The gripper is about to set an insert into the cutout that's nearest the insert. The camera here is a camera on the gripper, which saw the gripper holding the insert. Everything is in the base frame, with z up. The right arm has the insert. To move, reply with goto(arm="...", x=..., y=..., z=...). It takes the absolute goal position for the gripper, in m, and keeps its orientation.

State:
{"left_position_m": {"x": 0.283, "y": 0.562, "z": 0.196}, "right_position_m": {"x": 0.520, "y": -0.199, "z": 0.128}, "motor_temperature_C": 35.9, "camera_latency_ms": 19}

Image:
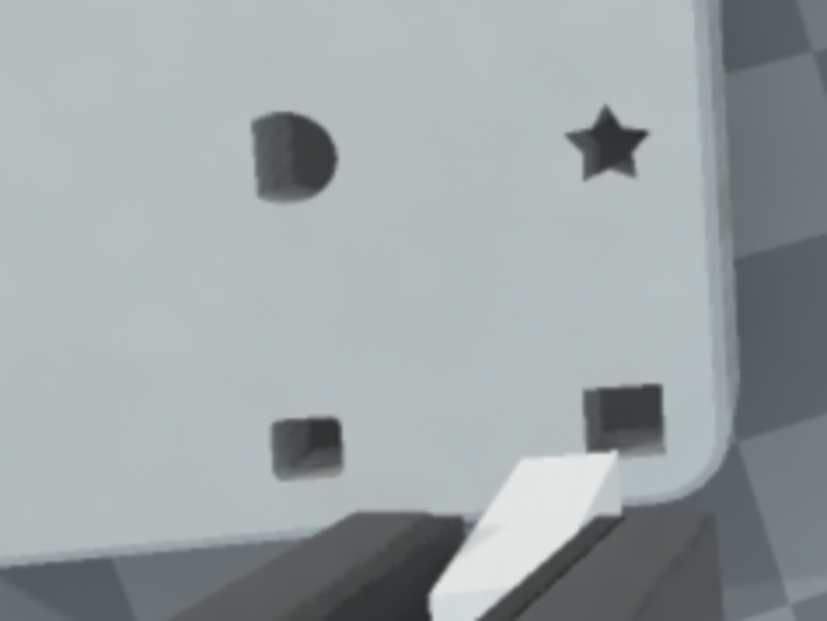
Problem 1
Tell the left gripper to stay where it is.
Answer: goto(arm="left", x=0.283, y=0.562, z=0.196)
